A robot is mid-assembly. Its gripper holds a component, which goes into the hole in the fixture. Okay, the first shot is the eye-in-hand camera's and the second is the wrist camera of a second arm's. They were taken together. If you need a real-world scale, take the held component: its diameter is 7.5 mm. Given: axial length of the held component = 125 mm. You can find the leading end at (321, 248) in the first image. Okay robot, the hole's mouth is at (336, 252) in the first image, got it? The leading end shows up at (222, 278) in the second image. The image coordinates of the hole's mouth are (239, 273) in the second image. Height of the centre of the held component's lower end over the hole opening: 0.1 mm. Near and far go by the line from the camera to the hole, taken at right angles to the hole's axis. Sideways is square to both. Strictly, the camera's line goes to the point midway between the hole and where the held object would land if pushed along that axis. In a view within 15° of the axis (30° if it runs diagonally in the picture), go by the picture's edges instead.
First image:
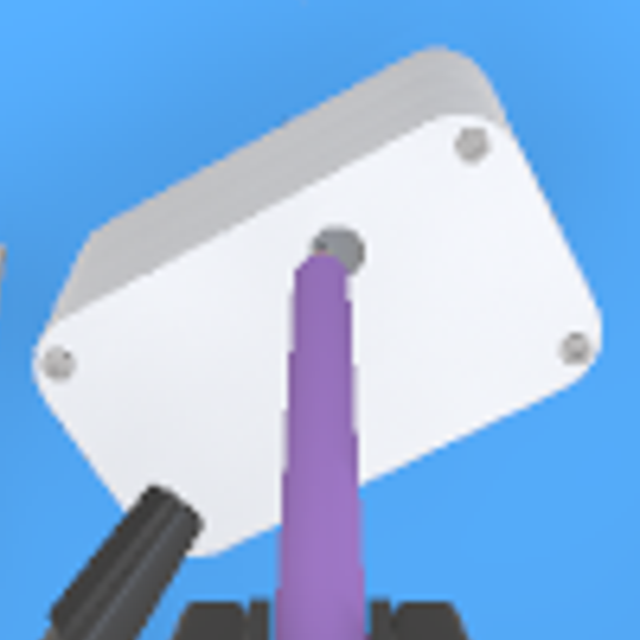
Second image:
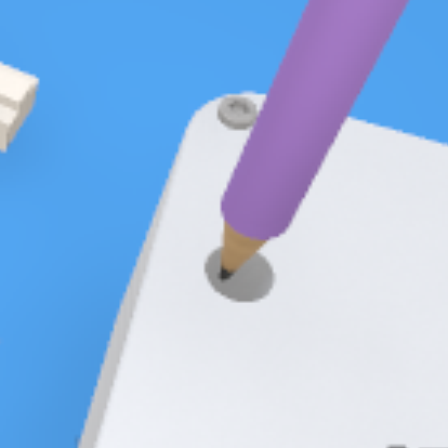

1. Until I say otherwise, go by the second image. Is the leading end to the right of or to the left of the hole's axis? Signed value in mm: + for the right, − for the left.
-1.4

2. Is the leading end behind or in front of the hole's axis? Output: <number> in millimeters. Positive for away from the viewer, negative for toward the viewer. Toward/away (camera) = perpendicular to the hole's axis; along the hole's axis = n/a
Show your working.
The second image: leading end at (222, 278), hole at (239, 273)
The first image: leading end at (321, 248), hole at (336, 252)
Let g be the gap along the axis, d the offset away from the second image's camera, and s the offset to the right in the second image
s ≈ -1.4 mm
In the second image it looks -1.4 mm out along the axis: 0.62 g + 0.78 d + 0.01 s = -1.4
In the first image it looks -2.2 mm across the axis (right is positive): 0.96 d + 0.3 s = -2.2
Solving: g = 0.1 mm, d = -1.9 mm
Answer: -1.9

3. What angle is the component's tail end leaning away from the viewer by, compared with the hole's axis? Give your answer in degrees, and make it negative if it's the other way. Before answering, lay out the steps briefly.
If it were straight, the component would be seen about 38° from end-on
It's seen about 38° from end-on
Its tail end leans 38 - 38 = 0°
Answer: 0
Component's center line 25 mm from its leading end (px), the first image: (321, 315)
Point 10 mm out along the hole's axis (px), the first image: (337, 277)
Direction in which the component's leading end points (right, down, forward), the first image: [0.00, -0.47, 0.88]
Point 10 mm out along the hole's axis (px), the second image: (265, 221)
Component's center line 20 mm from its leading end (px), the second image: (276, 168)
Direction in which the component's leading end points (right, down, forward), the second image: [-0.06, 0.54, 0.84]
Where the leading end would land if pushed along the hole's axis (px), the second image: (222, 279)
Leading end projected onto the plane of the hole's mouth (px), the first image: (321, 247)
